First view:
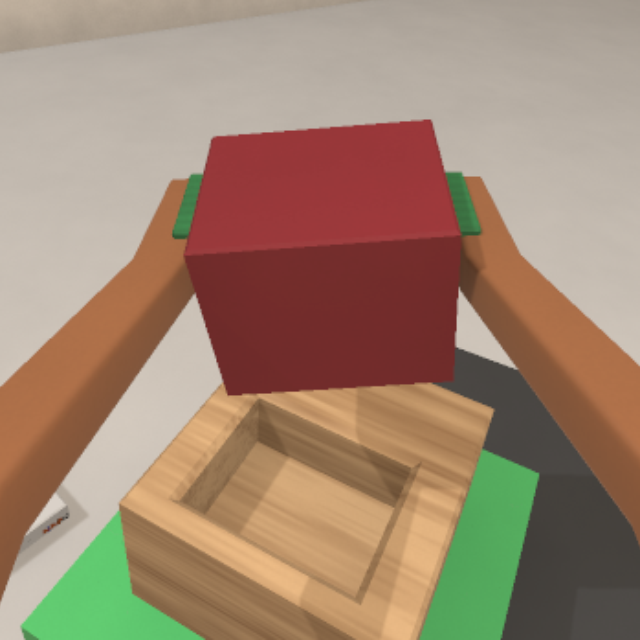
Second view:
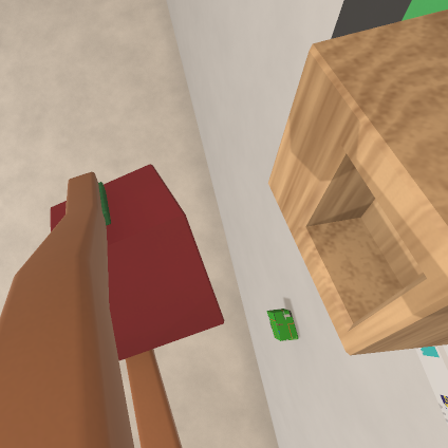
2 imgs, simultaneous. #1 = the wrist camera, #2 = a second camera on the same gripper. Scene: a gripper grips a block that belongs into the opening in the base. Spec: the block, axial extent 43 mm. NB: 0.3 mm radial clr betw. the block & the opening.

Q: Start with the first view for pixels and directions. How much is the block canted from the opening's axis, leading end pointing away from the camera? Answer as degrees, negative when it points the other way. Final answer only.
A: 8

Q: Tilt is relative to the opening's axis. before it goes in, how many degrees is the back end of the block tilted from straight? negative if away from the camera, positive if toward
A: +8°
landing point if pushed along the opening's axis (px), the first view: (323, 450)
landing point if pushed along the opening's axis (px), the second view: (329, 214)

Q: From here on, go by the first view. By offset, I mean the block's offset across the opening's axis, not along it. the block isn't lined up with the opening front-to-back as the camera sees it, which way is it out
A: back, away from the camera

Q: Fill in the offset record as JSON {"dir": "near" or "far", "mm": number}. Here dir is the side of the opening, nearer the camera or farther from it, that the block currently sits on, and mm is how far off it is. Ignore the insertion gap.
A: {"dir": "far", "mm": 9.5}

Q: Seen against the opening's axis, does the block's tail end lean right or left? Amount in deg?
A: 9° left

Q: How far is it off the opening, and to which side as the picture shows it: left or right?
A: 5.3 mm to the right

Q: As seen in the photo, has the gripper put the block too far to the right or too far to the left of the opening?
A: It has put it too far to the right.
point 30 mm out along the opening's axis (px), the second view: (246, 260)

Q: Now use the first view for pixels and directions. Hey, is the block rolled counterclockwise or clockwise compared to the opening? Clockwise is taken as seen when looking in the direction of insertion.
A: counterclockwise

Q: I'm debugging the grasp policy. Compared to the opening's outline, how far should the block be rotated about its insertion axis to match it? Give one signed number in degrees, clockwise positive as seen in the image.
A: 27°
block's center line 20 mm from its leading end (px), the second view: (135, 260)
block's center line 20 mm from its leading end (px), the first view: (330, 262)
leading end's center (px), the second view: (187, 239)
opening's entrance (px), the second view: (343, 244)
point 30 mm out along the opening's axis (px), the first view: (307, 400)
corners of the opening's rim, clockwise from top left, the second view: (340, 152), (417, 273), (346, 324), (300, 227)
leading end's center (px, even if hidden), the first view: (338, 322)
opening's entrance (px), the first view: (300, 479)
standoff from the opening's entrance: 47.0 mm

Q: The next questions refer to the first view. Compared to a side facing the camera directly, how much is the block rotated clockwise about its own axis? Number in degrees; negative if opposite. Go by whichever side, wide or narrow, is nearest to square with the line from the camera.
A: 4

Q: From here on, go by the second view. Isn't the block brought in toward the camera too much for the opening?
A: No

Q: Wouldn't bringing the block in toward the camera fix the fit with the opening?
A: Yes
